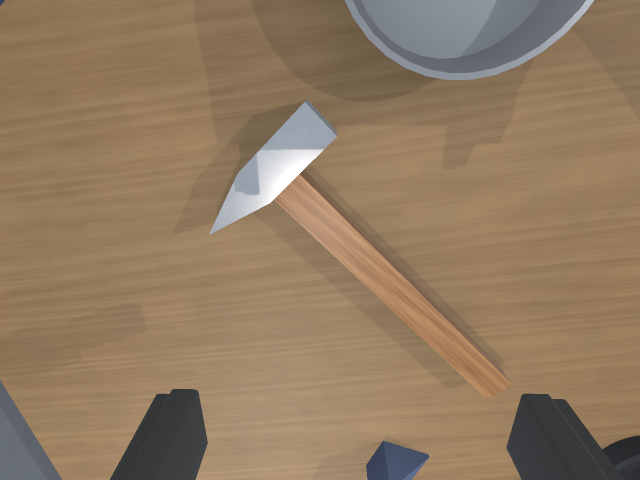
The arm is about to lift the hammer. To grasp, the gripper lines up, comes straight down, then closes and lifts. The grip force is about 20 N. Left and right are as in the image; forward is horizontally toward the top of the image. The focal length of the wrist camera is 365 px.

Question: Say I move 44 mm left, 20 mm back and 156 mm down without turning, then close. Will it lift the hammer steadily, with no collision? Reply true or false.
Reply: false

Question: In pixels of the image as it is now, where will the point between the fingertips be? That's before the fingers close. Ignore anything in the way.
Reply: (283, 261)

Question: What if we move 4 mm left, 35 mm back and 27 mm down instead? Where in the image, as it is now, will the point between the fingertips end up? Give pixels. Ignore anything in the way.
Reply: (340, 424)

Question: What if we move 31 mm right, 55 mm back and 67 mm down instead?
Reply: (399, 389)

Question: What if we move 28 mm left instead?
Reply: (274, 417)

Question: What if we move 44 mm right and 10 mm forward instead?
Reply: (493, 399)
